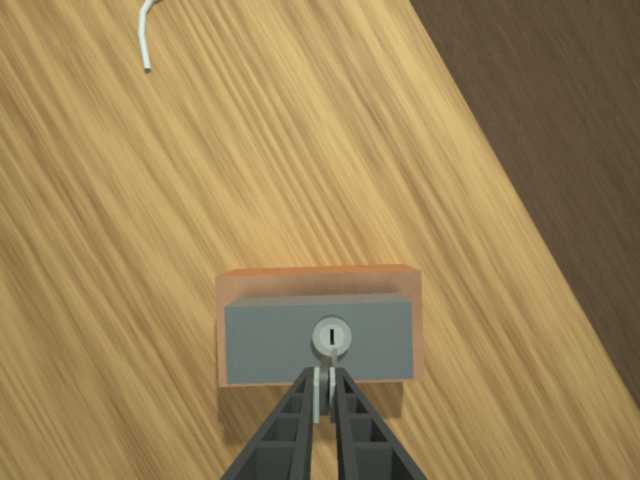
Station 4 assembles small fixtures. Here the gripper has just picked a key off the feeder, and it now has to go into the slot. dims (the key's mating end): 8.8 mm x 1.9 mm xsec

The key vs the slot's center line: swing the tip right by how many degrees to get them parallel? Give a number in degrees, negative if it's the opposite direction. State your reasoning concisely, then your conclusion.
Tip at [335, 355]
50 mm back along its center line: [323, 393]
If it were straight, that would be at [339, 403]
The difference has a component of 15.6 px left
At about 2.93 px/mm, that's 15.6 / 2.93 = 5.3 mm
Its tail end leans asin(5.3 / 50) = 6° that way, so its tip points right
Answer: -6
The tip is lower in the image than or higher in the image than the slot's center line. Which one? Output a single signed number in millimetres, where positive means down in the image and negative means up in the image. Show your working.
Tip at [335, 355], slot at [332, 336]
Gap along the axis ≈ 43.0 mm
Pushed straight in, it lands at [333, 332]
Its miss has a component of 4.6 px up in the image
Scale that way ≈ 1.69 px/mm
Offset = 4.6 / 1.69 = 2.7 mm
Answer: -2.7
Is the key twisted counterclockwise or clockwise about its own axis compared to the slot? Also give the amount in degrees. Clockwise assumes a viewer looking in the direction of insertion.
2 degrees clockwise
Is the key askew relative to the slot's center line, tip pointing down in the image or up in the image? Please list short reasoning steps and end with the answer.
Tip at [335, 355]
50 mm back along its center line: [323, 393]
If it were straight, that would be at [339, 403]
The difference has a component of 8.9 px up in the image
At about 2.91 px/mm, that's 8.9 / 2.91 = 3.1 mm
Its tail end leans asin(3.1 / 50) = 4° that way, so its tip points down in the image
Answer: Down
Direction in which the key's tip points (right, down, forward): [0.12, 0.05, 0.99]
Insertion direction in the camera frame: [0.01, -0.01, 1.00]
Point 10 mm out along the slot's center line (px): [332, 341]
